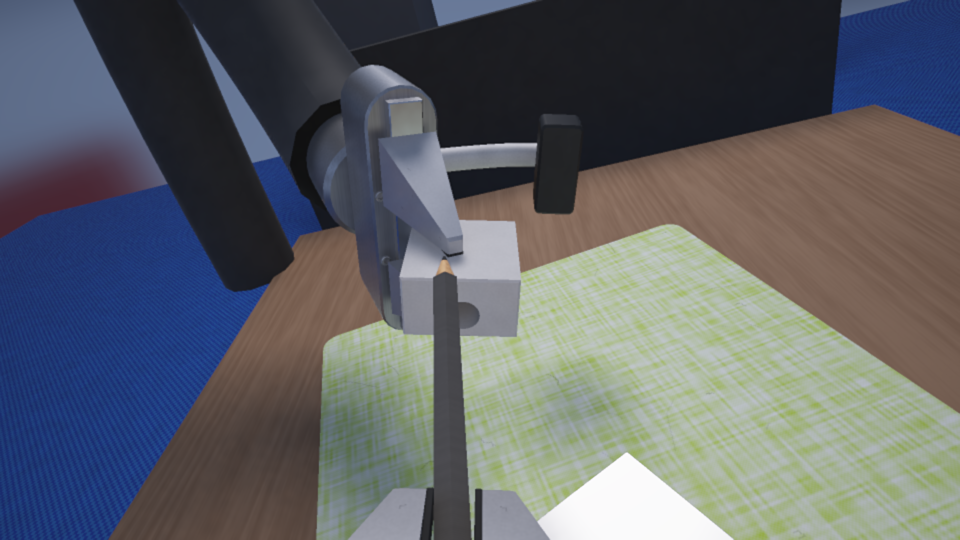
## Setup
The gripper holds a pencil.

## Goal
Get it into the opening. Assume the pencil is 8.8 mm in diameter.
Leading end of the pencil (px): [444, 256]
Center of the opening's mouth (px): [462, 315]
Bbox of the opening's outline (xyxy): [446, 301, 479, 328]
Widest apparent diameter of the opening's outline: 34 px
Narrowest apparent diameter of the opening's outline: 27 px
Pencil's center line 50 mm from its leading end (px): [447, 366]
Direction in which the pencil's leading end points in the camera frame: [-0.07, -0.62, 0.79]
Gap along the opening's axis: 2.8 mm
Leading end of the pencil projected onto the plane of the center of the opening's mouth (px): [444, 252]
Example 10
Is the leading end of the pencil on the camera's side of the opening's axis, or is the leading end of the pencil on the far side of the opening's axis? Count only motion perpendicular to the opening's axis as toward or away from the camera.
Camera's side
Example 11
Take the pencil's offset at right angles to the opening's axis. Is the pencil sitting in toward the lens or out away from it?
in
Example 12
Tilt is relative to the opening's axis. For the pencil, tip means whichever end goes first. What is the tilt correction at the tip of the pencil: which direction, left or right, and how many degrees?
Right, 5.0°
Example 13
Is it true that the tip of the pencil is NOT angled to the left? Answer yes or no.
no
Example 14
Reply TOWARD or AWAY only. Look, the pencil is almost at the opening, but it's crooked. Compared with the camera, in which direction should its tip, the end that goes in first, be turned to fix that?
AWAY
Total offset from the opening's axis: 27.8 mm
